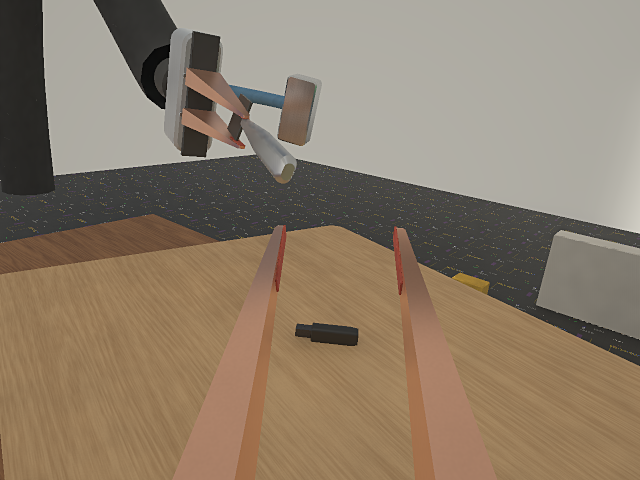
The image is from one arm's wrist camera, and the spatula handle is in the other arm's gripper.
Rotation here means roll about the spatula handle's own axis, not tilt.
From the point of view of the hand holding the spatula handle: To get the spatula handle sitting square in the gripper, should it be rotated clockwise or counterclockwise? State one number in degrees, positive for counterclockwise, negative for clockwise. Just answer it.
-13
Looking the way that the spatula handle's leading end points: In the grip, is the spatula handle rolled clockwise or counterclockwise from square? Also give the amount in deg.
counterclockwise, 13°
